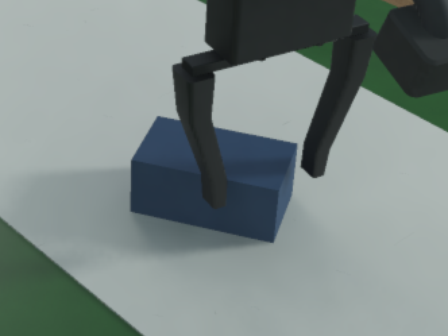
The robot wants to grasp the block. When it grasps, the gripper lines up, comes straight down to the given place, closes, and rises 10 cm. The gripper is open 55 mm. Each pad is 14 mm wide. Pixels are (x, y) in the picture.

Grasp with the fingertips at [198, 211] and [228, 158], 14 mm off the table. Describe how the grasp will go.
It's held firmly, and lifts cleanly.
